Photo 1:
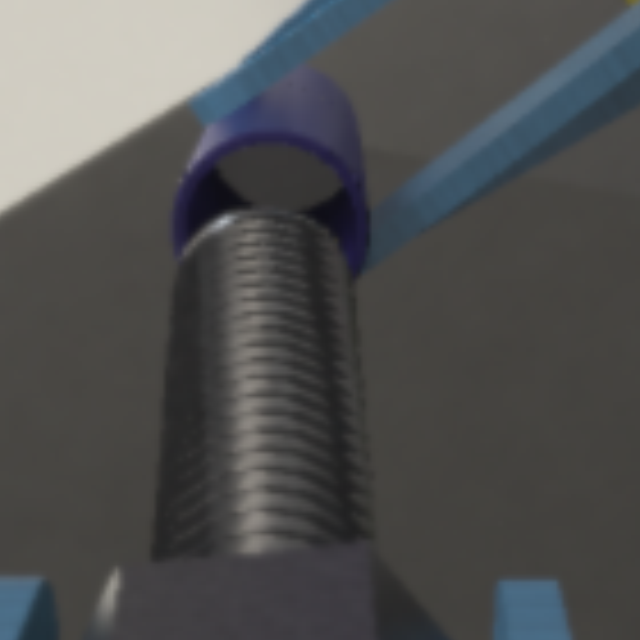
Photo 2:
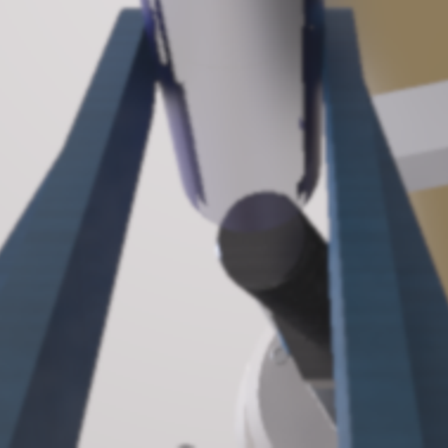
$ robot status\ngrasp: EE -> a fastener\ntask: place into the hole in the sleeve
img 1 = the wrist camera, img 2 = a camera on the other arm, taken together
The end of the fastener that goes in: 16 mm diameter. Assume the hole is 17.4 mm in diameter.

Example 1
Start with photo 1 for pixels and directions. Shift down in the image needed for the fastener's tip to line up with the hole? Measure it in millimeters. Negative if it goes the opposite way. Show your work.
Tip at (264, 287), hole at (270, 229)
Gap along the axis ≈ 27.4 mm
Pushed straight in, it lands at (272, 232)
Its miss has a component of 2.8 px down in the image
Scale that way ≈ 9.84 px/mm
Offset = 2.8 / 9.84 = 0.3 mm
Answer: -0.3
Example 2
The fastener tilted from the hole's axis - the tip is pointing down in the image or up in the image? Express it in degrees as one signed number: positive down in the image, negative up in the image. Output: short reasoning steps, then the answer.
Tip at (264, 287)
30 mm back along its center line: (264, 465)
If it were straight, that would be at (251, 369)
The difference has a component of 98.7 px down in the image
At about 13.2 px/mm, that's 98.7 / 13.2 = 7.5 mm
Its tail end leans asin(7.5 / 30) = 14° that way, so its tip points up in the image
Answer: -14
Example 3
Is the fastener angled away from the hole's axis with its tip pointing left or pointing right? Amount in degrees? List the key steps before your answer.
Tip at (264, 287)
30 mm back along its center line: (264, 465)
If it were straight, that would be at (251, 369)
The difference has a component of 11.7 px right
At about 13.69 px/mm, that's 11.7 / 13.69 = 0.9 mm
Its tail end leans asin(0.9 / 30) = 2° that way, so its tip points left
Answer: Left, 2°
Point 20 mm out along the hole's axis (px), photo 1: (264, 267)
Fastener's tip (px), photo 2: (260, 237)
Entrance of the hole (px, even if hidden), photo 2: (250, 163)
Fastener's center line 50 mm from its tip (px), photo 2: (326, 303)
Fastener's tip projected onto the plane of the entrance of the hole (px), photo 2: (253, 162)
